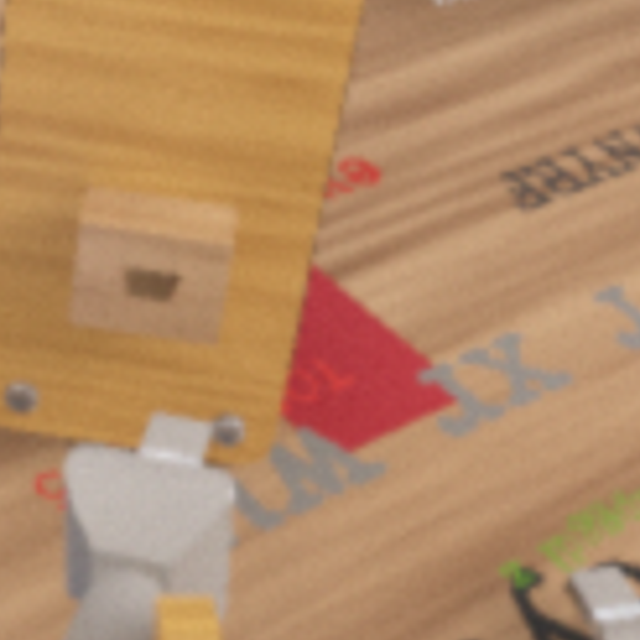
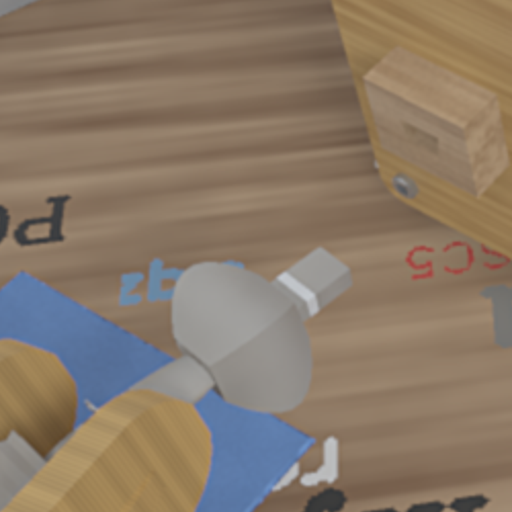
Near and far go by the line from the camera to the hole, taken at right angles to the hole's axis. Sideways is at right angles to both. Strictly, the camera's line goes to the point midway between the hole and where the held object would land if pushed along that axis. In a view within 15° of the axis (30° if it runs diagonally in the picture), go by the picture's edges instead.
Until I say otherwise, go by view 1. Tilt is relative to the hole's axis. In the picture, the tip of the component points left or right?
right
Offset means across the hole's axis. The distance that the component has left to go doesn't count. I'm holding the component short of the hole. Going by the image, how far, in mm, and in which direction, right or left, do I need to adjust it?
5 mm, left
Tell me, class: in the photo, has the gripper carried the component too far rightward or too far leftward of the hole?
It has carried it too far rightward.
